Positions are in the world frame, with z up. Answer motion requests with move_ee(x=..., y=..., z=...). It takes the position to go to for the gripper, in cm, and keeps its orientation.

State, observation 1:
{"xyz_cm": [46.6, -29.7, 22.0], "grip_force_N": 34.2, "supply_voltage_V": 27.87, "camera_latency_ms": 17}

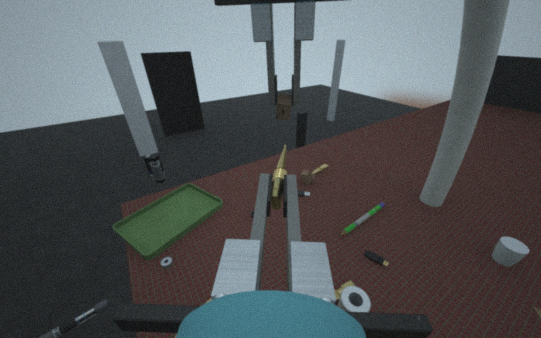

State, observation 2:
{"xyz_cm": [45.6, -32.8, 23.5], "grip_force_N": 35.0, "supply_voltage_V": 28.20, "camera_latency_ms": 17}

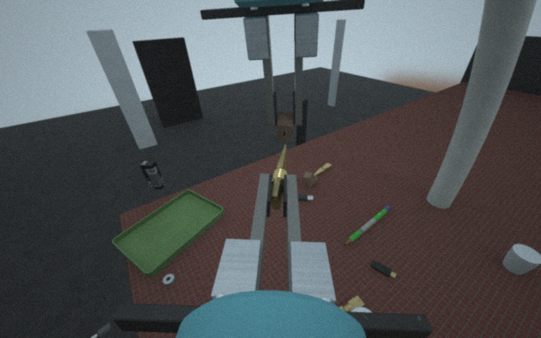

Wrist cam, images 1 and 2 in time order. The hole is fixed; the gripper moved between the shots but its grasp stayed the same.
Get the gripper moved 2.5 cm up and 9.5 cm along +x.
move_ee(x=55.1, y=-32.8, z=26.0)
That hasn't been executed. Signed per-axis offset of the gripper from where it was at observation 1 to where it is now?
[-1.0, -3.1, 1.5]
